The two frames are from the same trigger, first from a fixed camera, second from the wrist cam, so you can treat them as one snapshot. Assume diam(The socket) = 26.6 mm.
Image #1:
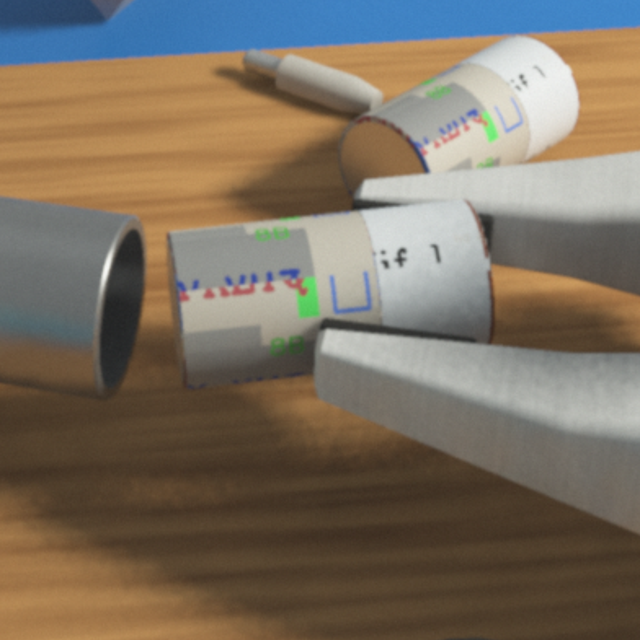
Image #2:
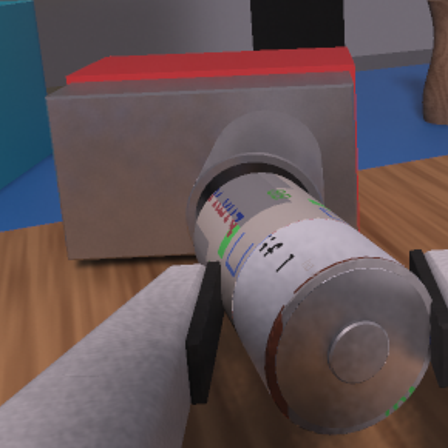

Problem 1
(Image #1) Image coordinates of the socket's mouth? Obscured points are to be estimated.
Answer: (122, 308)
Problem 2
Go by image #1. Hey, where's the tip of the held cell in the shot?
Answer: (174, 310)
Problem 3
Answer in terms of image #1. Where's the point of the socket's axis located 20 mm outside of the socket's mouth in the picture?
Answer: (241, 326)
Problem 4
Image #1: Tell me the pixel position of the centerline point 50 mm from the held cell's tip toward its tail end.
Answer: (475, 277)
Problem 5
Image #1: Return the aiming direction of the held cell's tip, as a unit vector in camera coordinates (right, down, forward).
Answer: [-0.99, 0.11, -0.06]
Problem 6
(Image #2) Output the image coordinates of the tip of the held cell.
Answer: (256, 232)
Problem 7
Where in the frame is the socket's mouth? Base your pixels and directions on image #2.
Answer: (255, 219)
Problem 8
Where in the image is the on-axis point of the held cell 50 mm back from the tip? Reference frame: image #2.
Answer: (356, 349)
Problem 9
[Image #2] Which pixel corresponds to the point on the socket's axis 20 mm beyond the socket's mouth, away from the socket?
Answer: (247, 260)
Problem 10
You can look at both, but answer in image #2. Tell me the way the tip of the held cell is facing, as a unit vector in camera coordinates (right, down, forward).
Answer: [-0.38, -0.15, 0.91]
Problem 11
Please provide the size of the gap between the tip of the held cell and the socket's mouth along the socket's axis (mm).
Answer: 9 mm
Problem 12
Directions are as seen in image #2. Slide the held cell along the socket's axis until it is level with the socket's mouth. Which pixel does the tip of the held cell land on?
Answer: (259, 216)
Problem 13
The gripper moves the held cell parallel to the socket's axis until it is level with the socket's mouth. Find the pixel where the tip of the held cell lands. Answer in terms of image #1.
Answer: (123, 302)
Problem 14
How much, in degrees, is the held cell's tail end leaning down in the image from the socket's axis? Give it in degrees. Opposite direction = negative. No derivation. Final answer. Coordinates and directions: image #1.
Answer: -15.2
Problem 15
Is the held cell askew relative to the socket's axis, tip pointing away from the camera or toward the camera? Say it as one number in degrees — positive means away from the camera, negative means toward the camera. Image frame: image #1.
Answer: -14.7
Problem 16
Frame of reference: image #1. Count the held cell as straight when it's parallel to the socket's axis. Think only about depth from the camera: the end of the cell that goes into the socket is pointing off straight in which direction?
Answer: Toward the camera
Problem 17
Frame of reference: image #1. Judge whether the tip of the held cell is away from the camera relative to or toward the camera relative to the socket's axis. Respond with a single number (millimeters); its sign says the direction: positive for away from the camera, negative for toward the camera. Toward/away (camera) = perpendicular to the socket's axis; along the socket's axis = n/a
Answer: 0
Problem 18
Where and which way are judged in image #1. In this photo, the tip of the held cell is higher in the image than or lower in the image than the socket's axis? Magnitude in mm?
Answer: Higher, 1 mm
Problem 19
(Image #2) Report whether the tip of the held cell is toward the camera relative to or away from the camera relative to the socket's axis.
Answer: Toward
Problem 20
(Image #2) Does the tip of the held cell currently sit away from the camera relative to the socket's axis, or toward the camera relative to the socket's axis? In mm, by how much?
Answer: Toward, 1 mm
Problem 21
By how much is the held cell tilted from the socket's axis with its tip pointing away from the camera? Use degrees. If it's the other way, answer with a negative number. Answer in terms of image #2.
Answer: 8.1
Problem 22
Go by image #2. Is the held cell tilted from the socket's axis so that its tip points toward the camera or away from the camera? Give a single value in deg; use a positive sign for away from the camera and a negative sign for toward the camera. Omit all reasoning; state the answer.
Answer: 8.1
